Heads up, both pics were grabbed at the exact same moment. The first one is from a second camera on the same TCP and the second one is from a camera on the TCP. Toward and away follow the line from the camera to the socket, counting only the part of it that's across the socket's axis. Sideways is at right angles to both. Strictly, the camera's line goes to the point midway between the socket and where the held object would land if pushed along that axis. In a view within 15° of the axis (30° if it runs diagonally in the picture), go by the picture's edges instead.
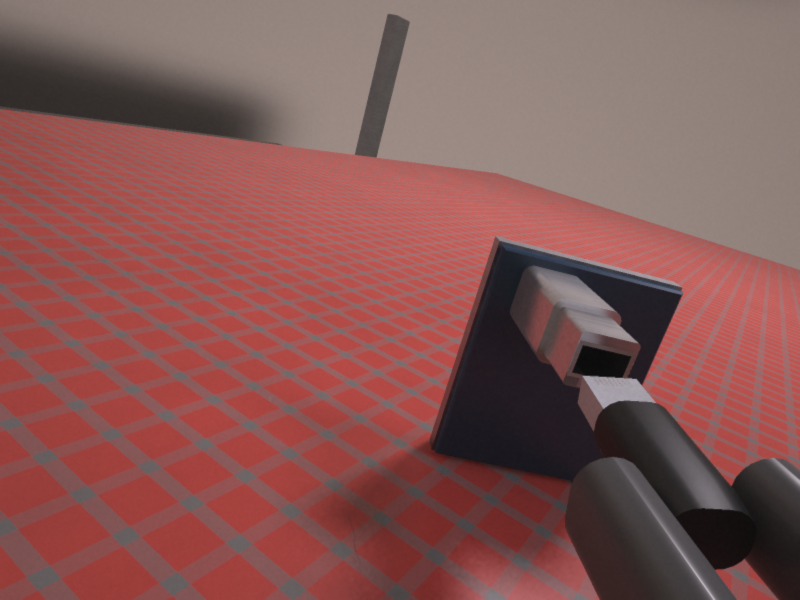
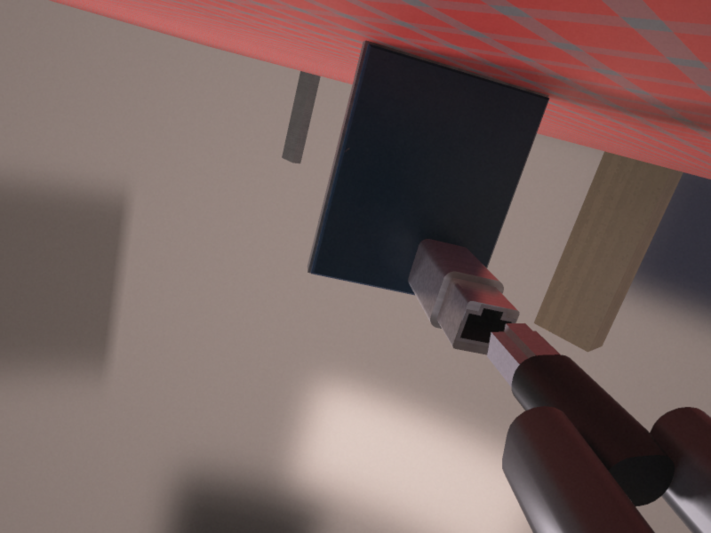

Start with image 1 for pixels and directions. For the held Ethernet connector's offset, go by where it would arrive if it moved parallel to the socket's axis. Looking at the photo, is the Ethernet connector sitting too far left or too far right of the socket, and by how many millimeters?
Too far left, 2.9 mm
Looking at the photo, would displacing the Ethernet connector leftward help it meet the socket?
No
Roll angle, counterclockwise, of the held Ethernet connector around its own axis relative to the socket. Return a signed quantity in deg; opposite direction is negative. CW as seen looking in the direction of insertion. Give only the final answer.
12
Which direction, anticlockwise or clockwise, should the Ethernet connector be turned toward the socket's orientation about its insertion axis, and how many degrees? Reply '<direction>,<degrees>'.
clockwise,12
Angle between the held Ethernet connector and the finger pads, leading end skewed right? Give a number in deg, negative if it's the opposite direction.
5
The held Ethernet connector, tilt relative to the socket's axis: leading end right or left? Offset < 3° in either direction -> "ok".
ok
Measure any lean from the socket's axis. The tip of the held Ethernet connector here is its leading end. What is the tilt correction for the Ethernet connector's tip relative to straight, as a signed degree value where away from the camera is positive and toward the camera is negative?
-3°
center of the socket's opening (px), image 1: (601, 364)
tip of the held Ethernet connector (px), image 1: (606, 390)
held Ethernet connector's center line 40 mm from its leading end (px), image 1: (691, 513)
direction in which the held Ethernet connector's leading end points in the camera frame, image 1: [0.02, -0.32, 0.95]
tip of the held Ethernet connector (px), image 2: (511, 343)
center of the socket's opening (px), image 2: (485, 329)
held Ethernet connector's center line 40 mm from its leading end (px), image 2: (615, 458)
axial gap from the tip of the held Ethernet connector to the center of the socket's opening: 10.0 mm
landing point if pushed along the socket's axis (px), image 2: (496, 324)
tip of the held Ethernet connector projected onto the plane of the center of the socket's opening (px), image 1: (590, 370)
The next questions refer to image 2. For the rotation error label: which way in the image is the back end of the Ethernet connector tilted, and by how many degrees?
Right, 2°
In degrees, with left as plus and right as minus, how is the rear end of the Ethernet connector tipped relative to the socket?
-2°
